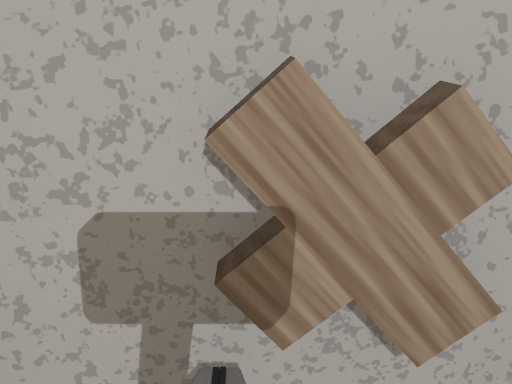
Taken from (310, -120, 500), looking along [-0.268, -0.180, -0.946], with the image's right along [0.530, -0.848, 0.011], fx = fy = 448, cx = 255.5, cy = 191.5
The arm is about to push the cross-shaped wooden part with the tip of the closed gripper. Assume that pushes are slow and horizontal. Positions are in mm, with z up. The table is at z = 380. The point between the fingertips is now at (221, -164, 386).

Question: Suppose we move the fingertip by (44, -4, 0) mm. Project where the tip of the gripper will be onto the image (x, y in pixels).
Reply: (309, 271)

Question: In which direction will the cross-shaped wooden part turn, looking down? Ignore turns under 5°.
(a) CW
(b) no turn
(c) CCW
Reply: b
